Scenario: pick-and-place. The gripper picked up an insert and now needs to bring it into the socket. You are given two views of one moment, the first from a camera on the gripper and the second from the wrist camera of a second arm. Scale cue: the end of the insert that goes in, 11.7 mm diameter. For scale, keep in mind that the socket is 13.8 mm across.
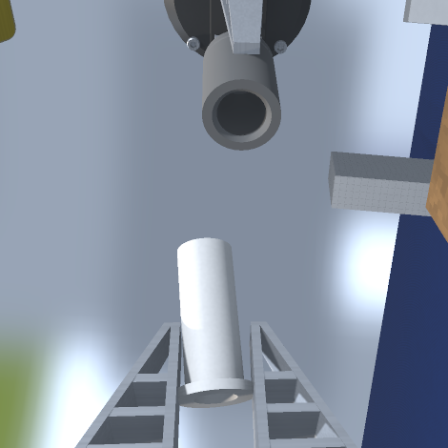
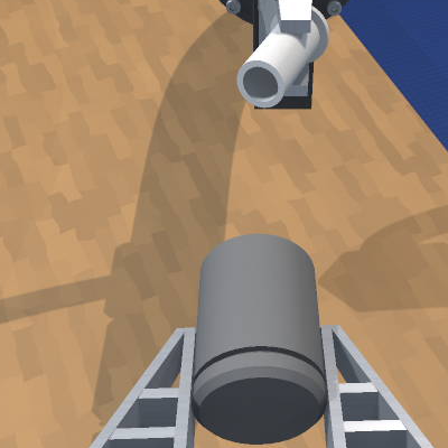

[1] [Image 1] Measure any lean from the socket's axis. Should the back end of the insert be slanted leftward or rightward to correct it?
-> It should be slanted leftward.
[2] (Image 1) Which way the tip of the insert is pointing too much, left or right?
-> It points too much to the left.
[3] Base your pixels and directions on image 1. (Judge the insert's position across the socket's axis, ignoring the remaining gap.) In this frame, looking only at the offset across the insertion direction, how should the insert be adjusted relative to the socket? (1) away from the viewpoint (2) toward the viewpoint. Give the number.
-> 2
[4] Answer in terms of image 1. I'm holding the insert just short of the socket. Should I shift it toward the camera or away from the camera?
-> I should shift it toward the camera.
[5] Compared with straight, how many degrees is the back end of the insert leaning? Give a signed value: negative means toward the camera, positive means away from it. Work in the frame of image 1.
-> +20.3°
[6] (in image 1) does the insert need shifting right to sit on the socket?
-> yes
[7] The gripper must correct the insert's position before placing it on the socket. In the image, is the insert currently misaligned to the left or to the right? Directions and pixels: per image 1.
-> To the left
